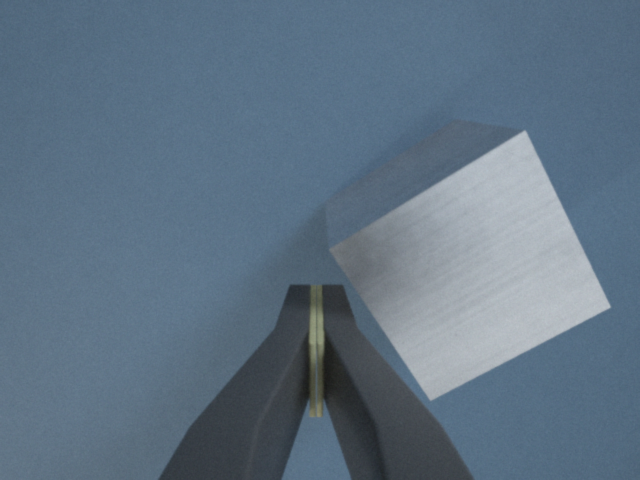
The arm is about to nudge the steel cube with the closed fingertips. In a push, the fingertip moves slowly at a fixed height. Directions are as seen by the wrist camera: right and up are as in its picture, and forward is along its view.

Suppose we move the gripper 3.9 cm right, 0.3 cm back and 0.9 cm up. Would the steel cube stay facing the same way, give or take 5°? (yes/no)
no

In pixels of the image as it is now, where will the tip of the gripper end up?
(455, 284)

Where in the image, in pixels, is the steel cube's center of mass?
(444, 245)
